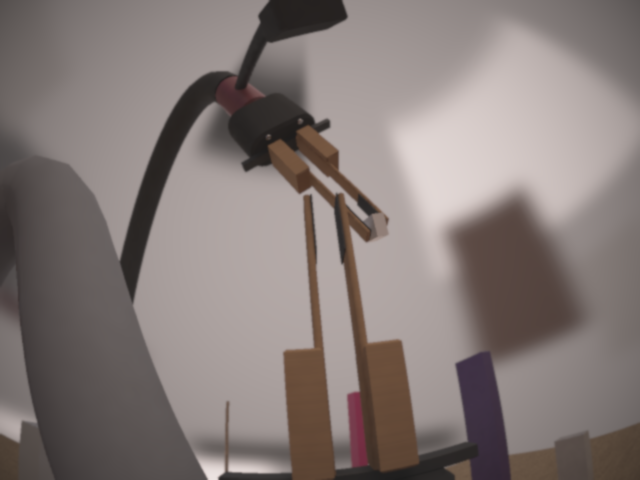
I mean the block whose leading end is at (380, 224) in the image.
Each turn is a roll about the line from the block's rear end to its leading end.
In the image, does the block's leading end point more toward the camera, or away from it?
toward
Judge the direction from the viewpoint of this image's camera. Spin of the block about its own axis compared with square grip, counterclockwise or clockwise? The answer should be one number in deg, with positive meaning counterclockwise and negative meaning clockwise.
-23
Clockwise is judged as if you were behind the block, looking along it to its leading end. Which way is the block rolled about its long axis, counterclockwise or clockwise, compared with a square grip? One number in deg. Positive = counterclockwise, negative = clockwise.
+23
